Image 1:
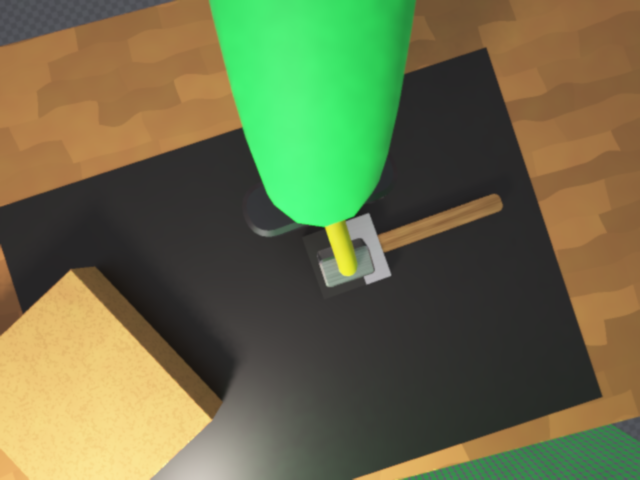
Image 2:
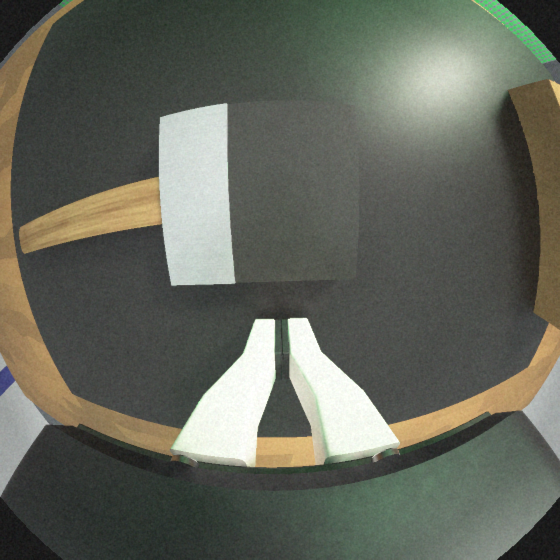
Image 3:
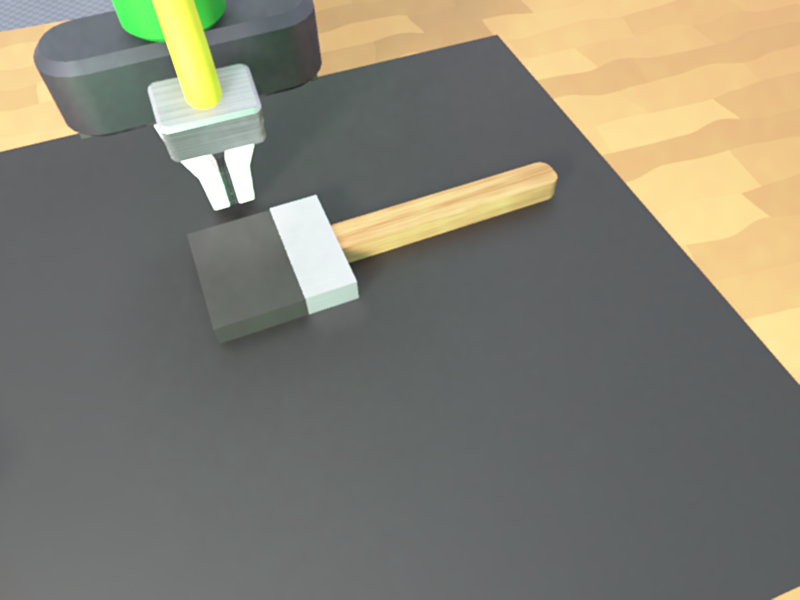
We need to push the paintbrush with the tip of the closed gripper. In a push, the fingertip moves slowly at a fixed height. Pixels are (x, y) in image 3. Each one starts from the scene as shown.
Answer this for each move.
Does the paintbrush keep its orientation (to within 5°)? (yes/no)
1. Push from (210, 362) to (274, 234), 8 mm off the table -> no
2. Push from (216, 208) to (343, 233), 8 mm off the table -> yes
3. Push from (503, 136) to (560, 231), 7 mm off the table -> no
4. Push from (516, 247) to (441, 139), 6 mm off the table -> no
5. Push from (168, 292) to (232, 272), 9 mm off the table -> yes
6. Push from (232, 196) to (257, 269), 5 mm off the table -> no
